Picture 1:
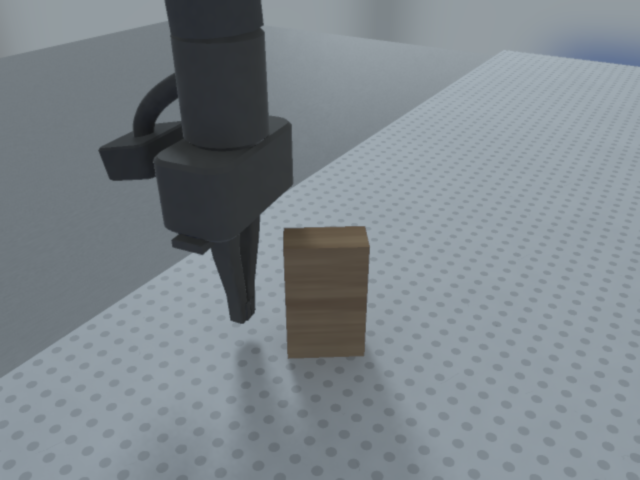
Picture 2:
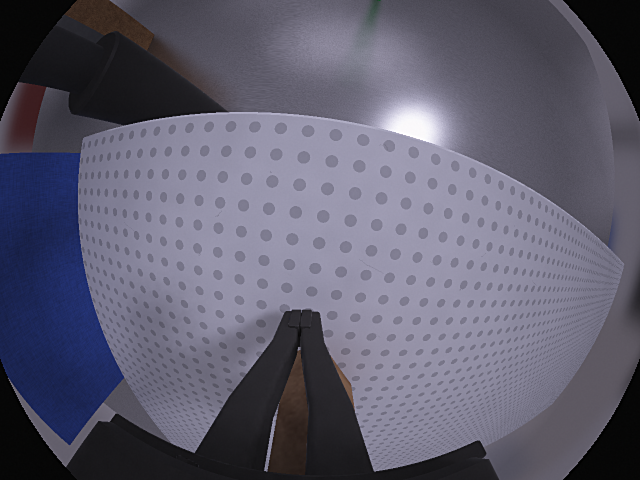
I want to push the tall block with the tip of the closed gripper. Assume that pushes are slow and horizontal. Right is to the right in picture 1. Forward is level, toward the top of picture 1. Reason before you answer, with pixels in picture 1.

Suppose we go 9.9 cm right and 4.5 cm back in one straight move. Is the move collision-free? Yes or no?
Path of the gripper's tip: [243, 314] to [386, 358]
Height above the table: 1.6 cm to 1.6 cm
After 2.2 cm, a finger hits the tall block at [283, 227].
Answer: No
